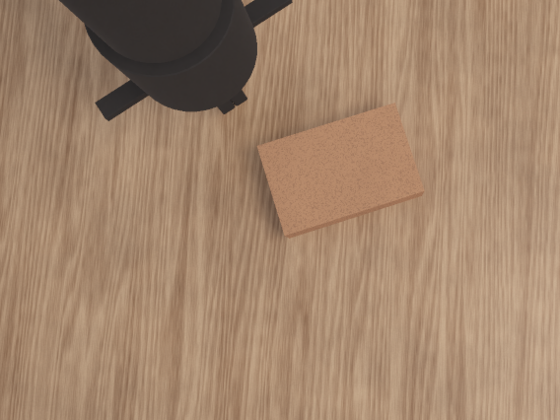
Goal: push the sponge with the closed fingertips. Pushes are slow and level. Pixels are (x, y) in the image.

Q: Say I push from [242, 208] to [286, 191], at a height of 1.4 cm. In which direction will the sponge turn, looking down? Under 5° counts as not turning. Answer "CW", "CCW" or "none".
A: none

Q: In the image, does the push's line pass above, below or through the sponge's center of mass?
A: Through it

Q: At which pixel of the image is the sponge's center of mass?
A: [341, 171]
